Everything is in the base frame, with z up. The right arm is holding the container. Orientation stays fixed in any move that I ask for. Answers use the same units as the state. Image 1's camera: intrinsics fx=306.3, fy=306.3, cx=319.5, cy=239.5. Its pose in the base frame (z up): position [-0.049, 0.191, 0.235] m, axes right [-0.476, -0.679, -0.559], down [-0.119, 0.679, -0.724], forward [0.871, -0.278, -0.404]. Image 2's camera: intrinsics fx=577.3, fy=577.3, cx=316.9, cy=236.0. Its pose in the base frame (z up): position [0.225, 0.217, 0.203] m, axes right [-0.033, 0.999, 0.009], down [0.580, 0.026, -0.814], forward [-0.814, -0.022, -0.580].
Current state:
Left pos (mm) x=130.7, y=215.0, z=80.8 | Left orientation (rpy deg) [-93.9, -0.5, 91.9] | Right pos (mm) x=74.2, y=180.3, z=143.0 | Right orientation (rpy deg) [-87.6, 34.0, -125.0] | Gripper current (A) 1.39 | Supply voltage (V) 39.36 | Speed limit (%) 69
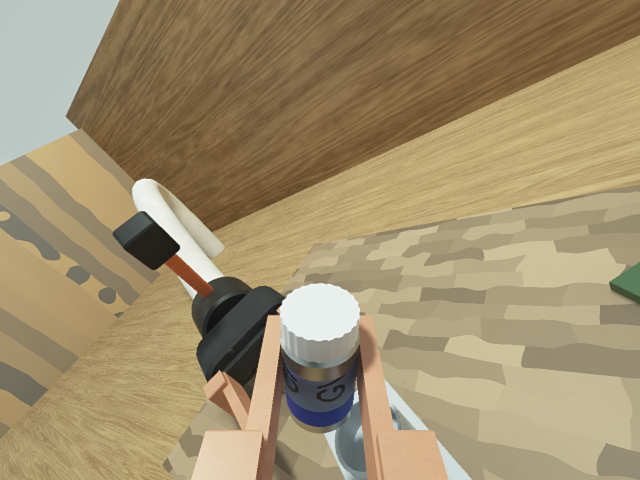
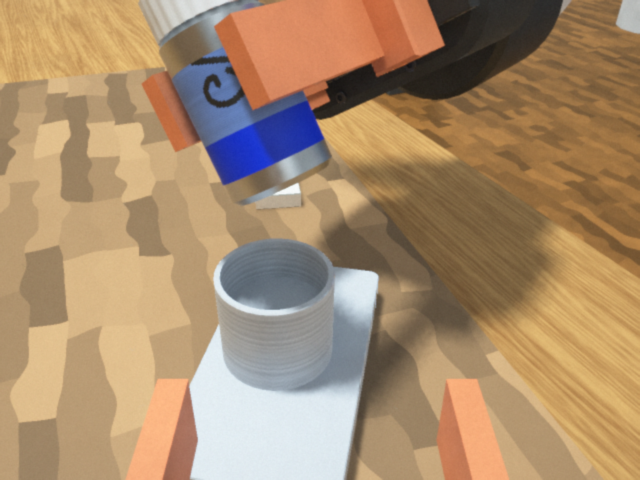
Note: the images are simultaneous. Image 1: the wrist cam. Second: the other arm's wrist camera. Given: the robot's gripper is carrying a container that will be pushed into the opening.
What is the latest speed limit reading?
69%

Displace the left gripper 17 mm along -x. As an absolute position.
x=113.7, y=215.0, z=80.8

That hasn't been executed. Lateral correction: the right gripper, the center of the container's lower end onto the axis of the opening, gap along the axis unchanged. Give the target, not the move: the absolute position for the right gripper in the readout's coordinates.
x=71.1, y=175.7, z=143.0
